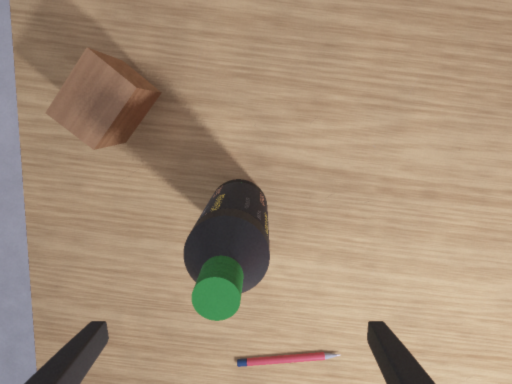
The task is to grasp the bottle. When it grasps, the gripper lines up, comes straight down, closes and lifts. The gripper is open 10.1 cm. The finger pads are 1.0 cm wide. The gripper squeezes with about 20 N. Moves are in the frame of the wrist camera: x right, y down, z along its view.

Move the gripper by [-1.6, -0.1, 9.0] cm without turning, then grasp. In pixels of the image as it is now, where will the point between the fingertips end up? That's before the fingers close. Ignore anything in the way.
[221, 270]

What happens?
It's held firmly, and lifts cleanly.

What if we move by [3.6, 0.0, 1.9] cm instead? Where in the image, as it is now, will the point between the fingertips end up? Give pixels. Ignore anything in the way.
[319, 311]

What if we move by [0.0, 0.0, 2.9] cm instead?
[240, 303]

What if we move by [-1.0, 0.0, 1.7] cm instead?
[216, 313]

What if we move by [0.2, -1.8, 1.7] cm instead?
[243, 273]

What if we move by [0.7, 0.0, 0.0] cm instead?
[254, 330]

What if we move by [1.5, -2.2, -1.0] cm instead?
[275, 280]

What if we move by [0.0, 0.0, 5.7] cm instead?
[242, 285]
